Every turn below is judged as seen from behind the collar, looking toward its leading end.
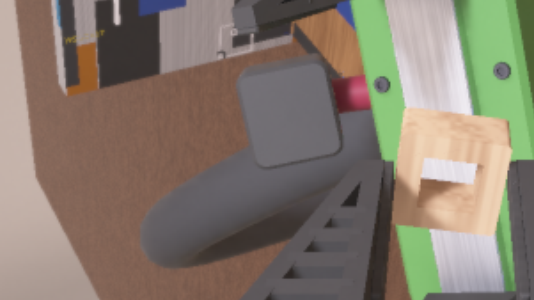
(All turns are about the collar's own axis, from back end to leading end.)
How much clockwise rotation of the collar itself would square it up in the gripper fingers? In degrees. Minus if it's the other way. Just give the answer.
-8
